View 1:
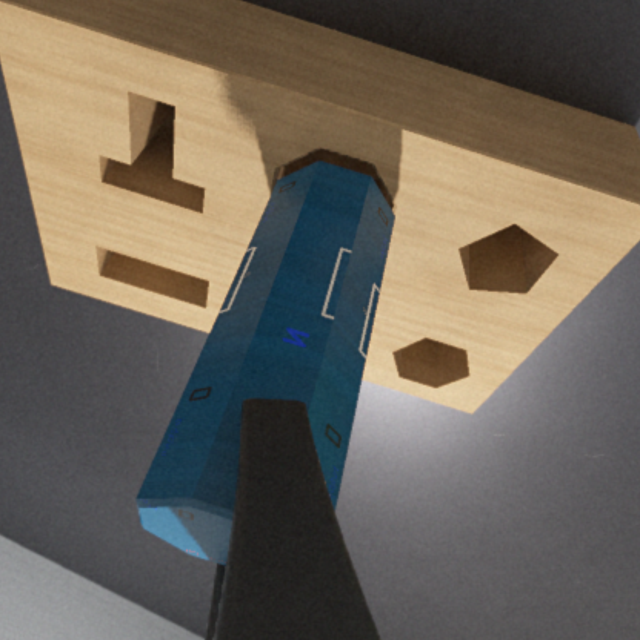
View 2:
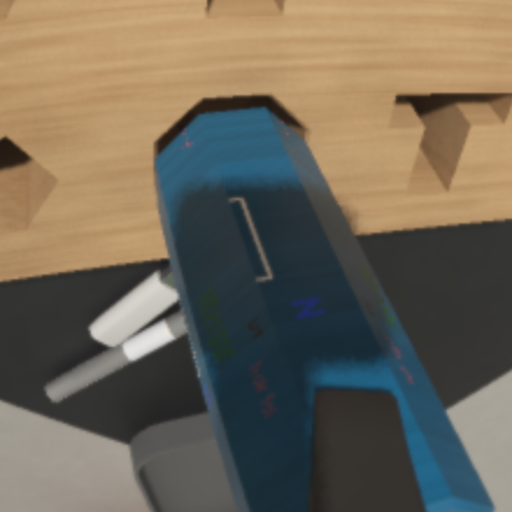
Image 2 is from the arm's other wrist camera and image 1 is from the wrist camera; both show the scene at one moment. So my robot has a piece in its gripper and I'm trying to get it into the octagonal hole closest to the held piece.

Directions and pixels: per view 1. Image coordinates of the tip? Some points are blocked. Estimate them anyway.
[331, 214]

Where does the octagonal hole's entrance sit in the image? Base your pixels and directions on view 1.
[329, 208]

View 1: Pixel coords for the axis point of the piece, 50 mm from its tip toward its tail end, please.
[293, 334]

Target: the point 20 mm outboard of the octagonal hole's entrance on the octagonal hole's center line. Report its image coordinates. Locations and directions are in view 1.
[318, 247]

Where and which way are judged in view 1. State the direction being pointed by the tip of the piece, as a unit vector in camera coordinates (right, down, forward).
[0.24, -0.77, 0.60]

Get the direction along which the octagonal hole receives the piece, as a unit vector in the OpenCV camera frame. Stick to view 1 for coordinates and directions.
[0.22, -0.74, 0.64]

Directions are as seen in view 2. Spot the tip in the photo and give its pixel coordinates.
[229, 171]

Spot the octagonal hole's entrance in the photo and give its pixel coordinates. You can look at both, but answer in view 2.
[231, 161]

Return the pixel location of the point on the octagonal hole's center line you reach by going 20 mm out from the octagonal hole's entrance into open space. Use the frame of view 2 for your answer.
[248, 213]

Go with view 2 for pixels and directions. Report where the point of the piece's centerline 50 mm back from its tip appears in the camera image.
[283, 317]

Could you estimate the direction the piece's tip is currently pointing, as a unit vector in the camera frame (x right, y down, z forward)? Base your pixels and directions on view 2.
[-0.37, -0.72, 0.59]

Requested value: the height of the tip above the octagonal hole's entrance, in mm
4 mm

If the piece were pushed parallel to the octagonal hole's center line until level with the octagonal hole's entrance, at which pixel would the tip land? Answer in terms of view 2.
[227, 163]

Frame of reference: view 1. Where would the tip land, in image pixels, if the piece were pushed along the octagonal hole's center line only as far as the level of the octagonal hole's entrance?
[333, 208]

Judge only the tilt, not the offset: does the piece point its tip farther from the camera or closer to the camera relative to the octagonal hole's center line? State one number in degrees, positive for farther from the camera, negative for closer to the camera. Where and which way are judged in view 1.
-3

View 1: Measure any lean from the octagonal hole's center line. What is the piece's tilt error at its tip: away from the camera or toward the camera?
The tip is off by 3° toward the camera.

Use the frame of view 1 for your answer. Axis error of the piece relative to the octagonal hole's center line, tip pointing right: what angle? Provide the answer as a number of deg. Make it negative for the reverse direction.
1
